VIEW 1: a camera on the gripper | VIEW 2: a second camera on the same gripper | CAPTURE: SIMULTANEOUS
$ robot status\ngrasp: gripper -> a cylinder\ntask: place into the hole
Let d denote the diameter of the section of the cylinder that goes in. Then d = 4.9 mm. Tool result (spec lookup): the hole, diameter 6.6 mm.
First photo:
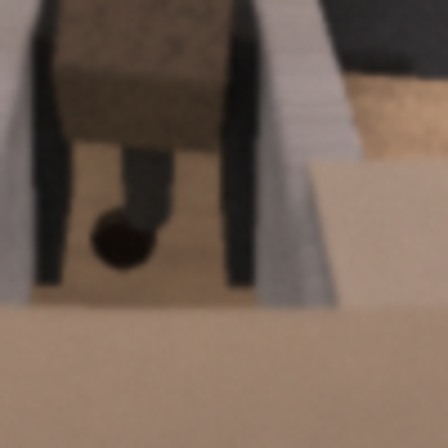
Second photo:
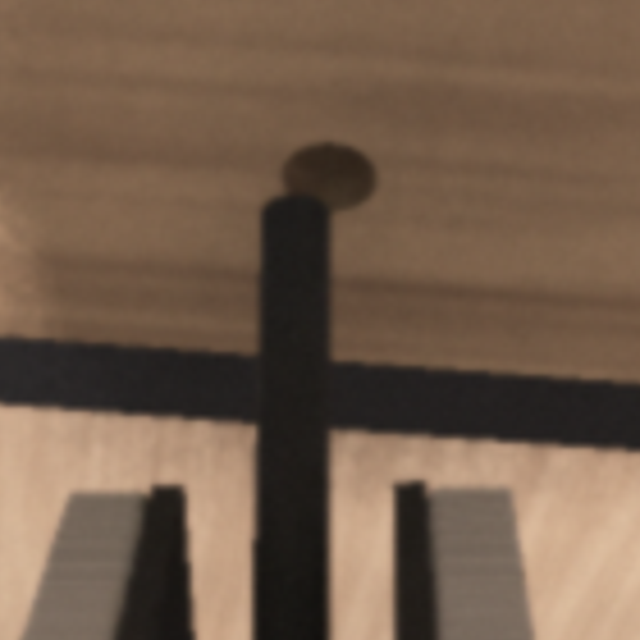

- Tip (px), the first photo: (147, 208)
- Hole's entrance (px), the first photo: (123, 238)
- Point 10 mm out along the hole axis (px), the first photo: (126, 230)
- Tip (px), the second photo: (296, 214)
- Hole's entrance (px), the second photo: (329, 177)
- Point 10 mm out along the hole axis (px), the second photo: (321, 284)
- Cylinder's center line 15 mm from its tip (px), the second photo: (293, 400)
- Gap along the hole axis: 0.0005 m
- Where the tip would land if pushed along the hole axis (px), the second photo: (296, 209)
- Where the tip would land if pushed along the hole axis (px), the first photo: (147, 209)
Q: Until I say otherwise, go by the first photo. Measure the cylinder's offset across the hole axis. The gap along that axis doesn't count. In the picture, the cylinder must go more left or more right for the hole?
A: More left
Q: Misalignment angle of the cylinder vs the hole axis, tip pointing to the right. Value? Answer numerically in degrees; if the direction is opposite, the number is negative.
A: 2
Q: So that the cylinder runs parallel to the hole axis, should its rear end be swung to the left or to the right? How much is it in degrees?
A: 2° right
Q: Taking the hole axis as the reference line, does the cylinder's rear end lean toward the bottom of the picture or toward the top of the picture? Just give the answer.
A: Up
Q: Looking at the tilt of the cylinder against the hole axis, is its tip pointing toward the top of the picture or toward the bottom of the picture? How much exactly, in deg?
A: 9° down
